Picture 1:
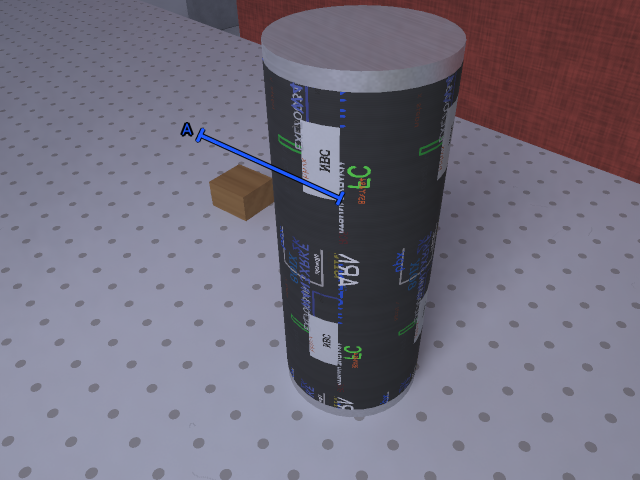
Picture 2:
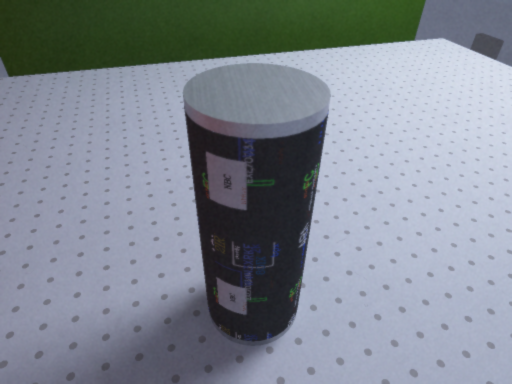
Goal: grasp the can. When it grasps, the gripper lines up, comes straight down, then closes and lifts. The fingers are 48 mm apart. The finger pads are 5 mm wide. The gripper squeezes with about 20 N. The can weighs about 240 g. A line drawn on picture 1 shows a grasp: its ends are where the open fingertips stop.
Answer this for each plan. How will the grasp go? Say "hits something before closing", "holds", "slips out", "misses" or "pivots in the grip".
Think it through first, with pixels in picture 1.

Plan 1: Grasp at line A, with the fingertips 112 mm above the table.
Open fingertips: (200, 135) and (340, 198)
Way in: clear.
Between the pads: nothing. They close 9 mm to the side of it.
Answer: misses
